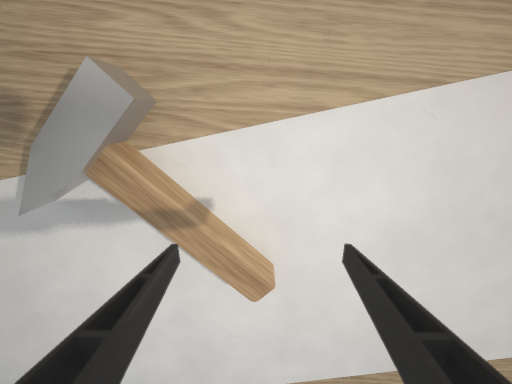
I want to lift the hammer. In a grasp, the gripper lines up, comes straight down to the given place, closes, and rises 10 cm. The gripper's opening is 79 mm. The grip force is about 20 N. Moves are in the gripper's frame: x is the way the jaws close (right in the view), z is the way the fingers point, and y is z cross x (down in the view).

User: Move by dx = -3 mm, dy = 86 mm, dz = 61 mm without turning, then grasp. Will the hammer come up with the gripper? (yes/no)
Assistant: no

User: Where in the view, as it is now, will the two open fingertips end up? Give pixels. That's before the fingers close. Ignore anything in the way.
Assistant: (211, 295) and (302, 296)

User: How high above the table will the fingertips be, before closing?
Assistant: 15 mm
